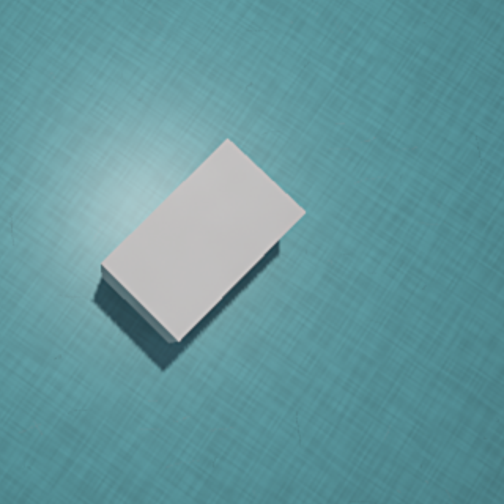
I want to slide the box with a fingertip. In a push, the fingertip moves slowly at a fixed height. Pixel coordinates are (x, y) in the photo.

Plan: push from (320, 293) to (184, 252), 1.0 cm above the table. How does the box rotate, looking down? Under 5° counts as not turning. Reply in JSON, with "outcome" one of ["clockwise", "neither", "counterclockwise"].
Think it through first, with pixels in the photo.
In the photo, it goes mostly left.
The center of mass is at (196, 246). Projected to the push's height, it's at (192, 250).
The push's line passes through the center of mass.
Pushing left, through the center of mass, slides it with almost no turn.
Answer: {"outcome": "neither"}
